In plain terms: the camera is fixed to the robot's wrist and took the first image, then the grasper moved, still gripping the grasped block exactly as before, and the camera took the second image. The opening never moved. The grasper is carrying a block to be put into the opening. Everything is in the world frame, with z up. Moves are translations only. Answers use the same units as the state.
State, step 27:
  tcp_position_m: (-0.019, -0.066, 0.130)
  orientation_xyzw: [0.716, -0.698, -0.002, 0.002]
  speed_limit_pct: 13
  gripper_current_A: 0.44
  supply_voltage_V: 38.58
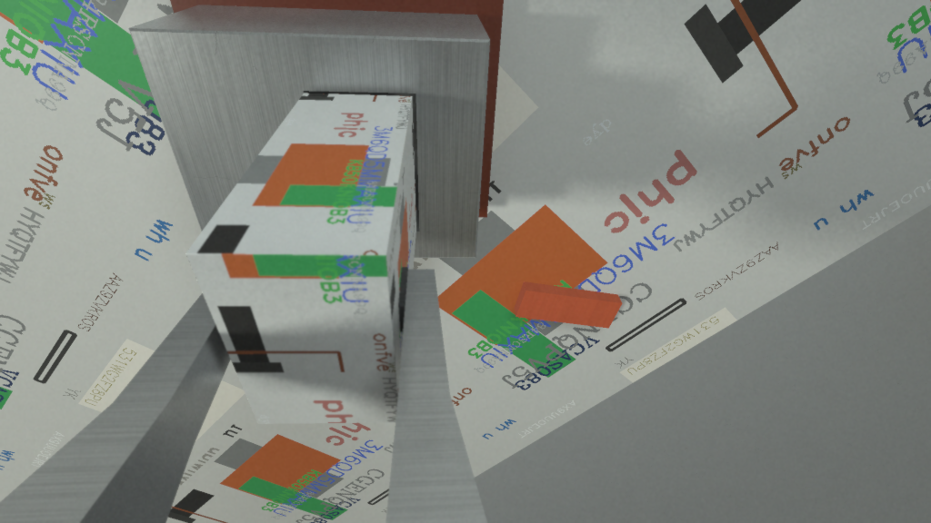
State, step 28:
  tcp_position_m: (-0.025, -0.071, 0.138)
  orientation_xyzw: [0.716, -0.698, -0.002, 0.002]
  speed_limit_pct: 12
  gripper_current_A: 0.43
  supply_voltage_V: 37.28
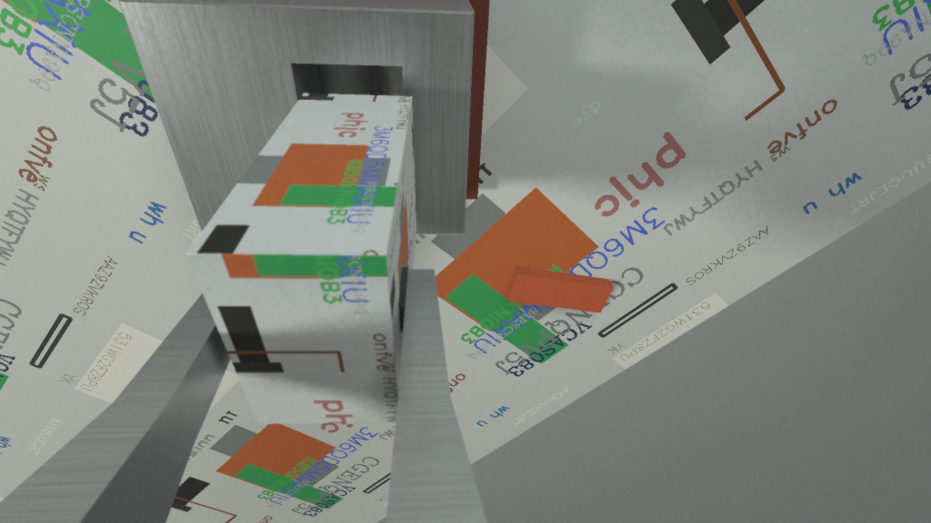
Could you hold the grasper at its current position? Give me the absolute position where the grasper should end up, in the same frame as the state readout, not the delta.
(-0.025, -0.071, 0.138)
